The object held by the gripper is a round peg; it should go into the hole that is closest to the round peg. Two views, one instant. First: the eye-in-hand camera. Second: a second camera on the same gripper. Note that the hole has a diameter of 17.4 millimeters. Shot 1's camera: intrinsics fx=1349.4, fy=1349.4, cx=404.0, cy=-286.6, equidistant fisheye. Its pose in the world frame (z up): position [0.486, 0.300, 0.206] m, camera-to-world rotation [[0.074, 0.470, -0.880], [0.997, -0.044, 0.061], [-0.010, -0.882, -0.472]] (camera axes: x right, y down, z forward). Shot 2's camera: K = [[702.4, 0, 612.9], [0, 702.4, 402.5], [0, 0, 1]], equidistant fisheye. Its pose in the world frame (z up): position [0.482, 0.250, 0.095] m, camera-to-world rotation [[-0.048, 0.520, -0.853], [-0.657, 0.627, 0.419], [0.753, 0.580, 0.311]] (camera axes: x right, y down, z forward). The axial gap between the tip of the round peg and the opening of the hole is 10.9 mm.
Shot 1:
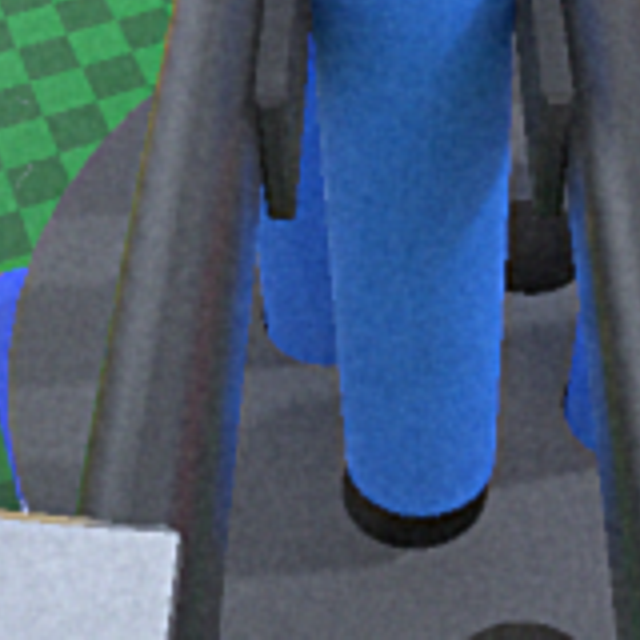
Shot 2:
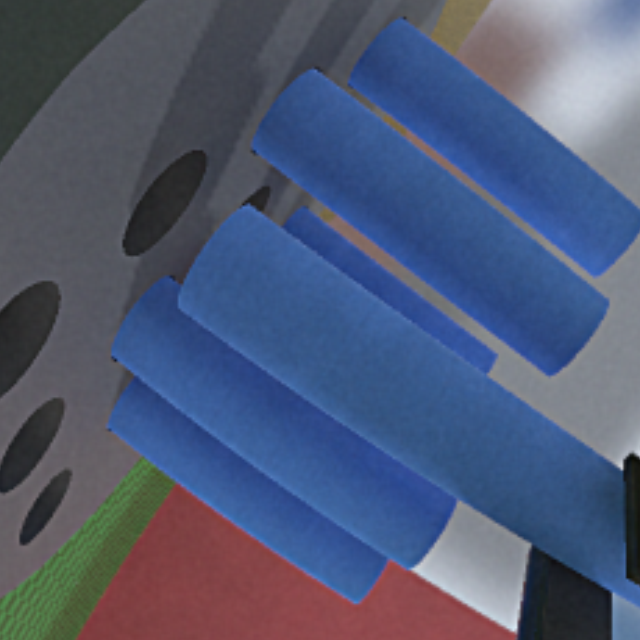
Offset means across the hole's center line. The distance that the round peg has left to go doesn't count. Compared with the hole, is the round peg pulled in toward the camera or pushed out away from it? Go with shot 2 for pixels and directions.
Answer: Pulled in

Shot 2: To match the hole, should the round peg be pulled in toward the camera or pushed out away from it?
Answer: Pushed out

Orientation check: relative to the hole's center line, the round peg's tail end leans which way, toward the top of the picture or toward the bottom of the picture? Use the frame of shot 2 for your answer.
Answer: Up

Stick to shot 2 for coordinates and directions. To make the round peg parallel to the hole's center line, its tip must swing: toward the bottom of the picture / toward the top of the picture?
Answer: Up

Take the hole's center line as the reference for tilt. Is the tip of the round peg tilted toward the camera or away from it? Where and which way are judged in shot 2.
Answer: toward

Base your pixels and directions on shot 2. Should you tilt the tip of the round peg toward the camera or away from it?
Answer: away

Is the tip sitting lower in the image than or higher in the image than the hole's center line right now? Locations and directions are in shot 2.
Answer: Lower

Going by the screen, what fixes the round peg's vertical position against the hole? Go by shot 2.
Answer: Bring it higher

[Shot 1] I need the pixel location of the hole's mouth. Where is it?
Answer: [414, 487]

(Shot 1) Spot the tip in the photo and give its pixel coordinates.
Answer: [420, 454]

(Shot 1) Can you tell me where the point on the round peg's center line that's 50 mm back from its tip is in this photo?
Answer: [415, 142]

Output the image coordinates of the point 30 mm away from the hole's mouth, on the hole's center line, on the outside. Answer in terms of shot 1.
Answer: [413, 349]

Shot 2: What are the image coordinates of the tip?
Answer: [214, 256]

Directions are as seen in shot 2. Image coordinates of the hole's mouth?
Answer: [165, 203]

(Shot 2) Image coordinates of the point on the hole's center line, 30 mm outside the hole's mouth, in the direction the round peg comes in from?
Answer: [331, 333]

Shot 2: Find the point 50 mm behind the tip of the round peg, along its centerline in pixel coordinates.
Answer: [512, 464]

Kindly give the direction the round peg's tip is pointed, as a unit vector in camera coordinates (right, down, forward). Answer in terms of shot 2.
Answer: [-0.76, -0.55, -0.35]

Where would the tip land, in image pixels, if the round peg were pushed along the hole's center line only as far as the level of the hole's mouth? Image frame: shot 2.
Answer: [157, 210]

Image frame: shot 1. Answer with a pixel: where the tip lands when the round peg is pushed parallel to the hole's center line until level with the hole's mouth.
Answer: [420, 499]

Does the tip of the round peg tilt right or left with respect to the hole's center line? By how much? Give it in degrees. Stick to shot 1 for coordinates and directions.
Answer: Right, 0.4°
